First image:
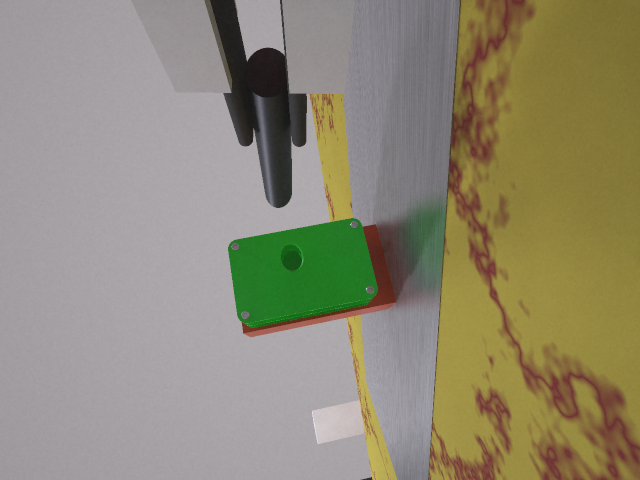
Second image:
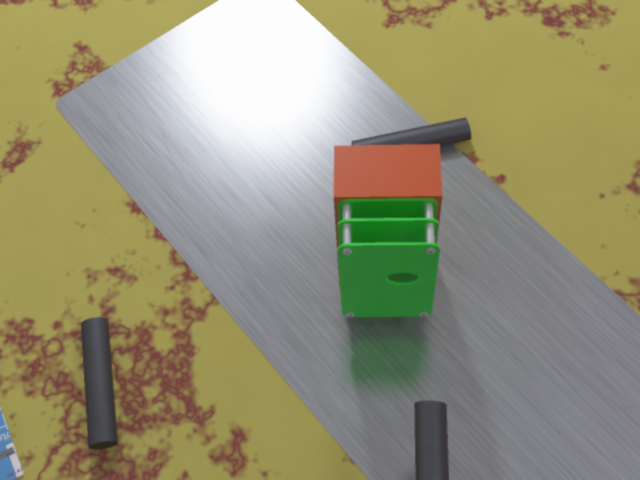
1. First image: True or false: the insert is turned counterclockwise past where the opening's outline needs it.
False

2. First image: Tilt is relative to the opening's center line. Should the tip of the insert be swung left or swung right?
It should be swung right.

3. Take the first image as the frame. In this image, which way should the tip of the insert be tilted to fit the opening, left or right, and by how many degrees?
Right, 2 degrees

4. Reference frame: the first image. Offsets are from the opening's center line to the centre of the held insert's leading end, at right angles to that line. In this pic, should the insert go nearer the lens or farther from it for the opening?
Nearer
